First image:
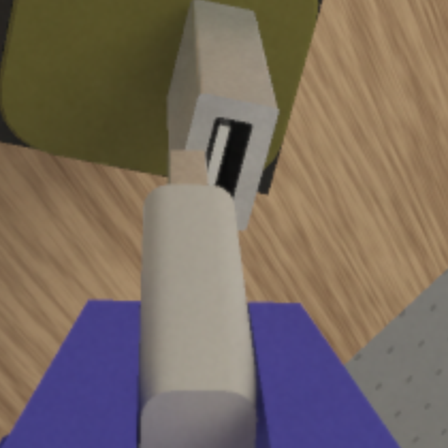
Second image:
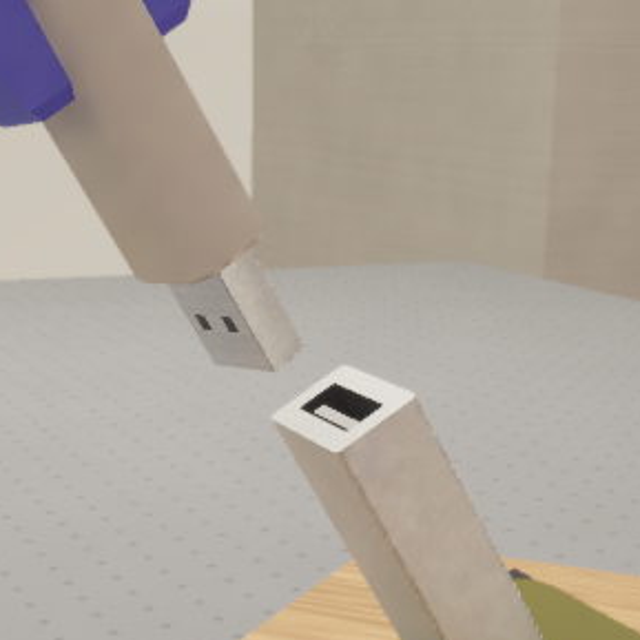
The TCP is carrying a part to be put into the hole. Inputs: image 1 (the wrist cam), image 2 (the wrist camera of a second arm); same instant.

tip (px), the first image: [185, 195]
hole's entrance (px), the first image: [223, 163]
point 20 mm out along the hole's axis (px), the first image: [231, 240]
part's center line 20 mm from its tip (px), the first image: [189, 282]
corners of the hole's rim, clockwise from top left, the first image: [215, 116], [253, 123], [230, 209], [193, 202]
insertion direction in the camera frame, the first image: [-0.04, -0.33, 0.94]
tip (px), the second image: [259, 357]
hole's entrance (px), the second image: [340, 406]
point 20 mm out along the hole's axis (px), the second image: [250, 245]
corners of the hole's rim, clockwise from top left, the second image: [298, 408], [334, 382], [384, 404], [346, 432]
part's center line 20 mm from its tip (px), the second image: [161, 186]
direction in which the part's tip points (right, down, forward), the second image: [0.46, 0.75, 0.47]
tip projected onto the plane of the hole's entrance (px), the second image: [304, 434]
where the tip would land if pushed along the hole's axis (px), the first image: [183, 159]

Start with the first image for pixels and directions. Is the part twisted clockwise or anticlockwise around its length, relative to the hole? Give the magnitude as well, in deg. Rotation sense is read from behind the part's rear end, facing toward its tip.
11° anticlockwise

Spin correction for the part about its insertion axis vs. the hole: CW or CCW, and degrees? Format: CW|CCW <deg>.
CW 11

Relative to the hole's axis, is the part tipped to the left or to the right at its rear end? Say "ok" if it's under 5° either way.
ok

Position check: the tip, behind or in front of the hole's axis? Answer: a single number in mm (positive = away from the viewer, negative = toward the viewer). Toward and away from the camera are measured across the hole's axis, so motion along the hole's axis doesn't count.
-1.0

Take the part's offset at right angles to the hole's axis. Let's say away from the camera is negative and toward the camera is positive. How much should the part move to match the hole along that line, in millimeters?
-1.0 mm
